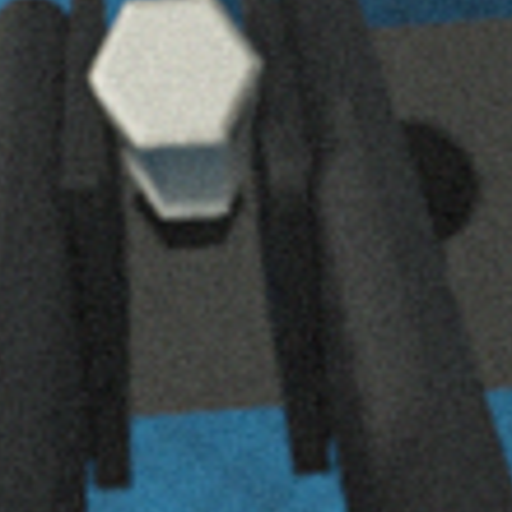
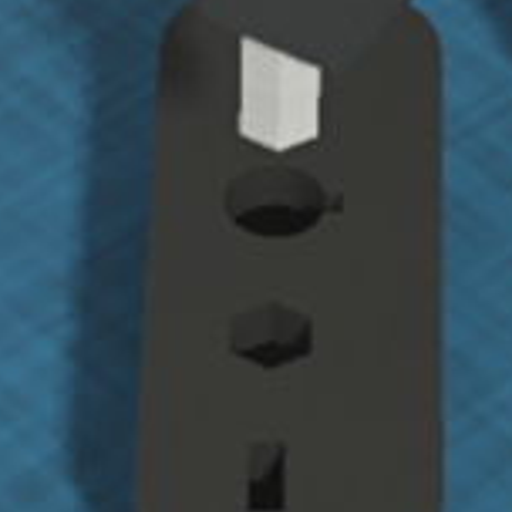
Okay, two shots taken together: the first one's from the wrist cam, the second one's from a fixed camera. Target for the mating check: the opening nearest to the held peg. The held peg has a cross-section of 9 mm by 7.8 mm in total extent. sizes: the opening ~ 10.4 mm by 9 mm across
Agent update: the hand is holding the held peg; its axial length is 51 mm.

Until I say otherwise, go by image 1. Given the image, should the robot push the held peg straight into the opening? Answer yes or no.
Yes. It's lined up and straight, so slide it straight in.
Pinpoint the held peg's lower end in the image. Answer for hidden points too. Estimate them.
[190, 164]
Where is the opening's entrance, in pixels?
[190, 198]
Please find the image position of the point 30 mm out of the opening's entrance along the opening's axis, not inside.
[188, 164]
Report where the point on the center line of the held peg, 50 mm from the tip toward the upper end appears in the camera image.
[176, 70]
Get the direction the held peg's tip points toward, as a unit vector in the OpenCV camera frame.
[0.05, 0.17, 0.98]
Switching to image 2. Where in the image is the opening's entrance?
[270, 335]
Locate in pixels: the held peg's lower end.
[278, 122]
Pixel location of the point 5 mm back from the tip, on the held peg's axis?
[279, 88]
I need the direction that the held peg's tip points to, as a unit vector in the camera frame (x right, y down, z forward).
[0.01, 0.63, 0.77]
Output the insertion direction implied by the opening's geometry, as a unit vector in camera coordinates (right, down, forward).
[0.01, 0.64, 0.77]
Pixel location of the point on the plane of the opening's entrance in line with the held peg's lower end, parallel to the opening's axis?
[272, 333]
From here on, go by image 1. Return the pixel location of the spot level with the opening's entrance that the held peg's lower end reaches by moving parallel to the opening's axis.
[193, 200]
